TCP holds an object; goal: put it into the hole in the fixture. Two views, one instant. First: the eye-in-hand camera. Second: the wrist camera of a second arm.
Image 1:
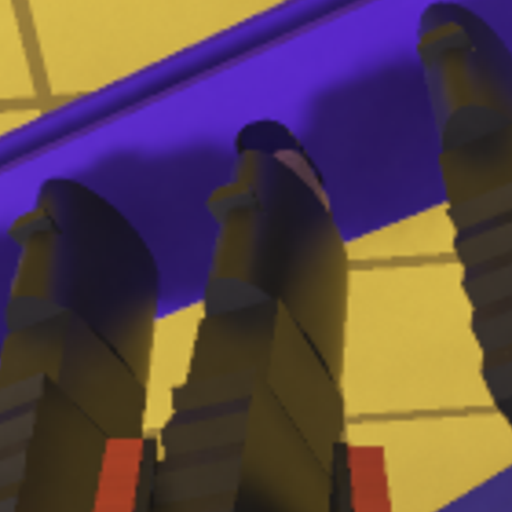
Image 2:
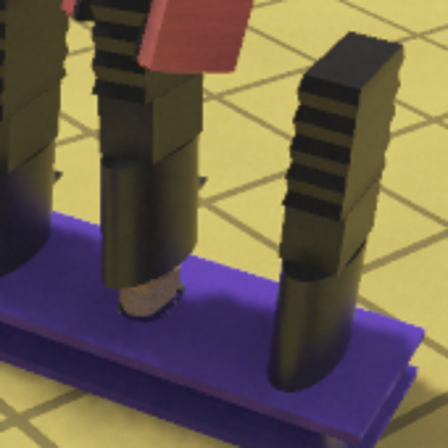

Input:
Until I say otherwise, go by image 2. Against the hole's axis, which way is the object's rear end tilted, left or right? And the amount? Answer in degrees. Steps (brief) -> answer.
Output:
Tip at (150, 300)
30 mm back along its center line: (151, 145)
If it were straight, that would be at (163, 153)
The difference has a component of 13.1 px left
At about 5.79 px/mm, that's 13.1 / 5.79 = 2.3 mm
Its rear end leans asin(2.3 / 30) = 4° that way, so its tip points right
Final answer: 4 degrees left
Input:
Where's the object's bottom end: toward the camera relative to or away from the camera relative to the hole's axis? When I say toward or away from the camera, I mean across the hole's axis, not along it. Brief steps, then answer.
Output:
Image 2: tip at (150, 300), hole at (151, 298)
Image 1: tip at (298, 183), hole at (279, 163)
Let g be the gap along the axis, d the offset away from image 2's camera, and s the offset to the right in image 2
s ≈ -0.2 mm
In image 2 it looks -0.5 mm out along the axis: 0.84 g + 0.54 d = -0.5
In image 1 it looks 2.9 mm out along the axis: 0.66 g - 0.47 d - 0.59 s = 2.9
Solving: g = 1.7 mm, d = -3.6 mm
Final answer: toward
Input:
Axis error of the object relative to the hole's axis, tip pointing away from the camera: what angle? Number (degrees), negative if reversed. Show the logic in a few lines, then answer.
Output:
Tip at (150, 300)
30 mm back along its center line: (151, 145)
If it were straight, that would be at (163, 153)
The difference has a component of 8.1 px away from the camera
At about 2.63 px/mm, that's 8.1 / 2.63 = 3.1 mm
Its rear end leans asin(3.1 / 30) = 6° that way, so its tip points toward the camera
Final answer: -6
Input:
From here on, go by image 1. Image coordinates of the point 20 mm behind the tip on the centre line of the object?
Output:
(283, 290)
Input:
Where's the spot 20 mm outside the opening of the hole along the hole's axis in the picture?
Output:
(281, 268)
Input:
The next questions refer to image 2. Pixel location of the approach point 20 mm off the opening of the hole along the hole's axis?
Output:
(160, 203)
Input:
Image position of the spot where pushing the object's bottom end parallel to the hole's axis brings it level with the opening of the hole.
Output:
(149, 308)
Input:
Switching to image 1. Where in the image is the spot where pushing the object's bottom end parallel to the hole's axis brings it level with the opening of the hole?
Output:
(297, 175)
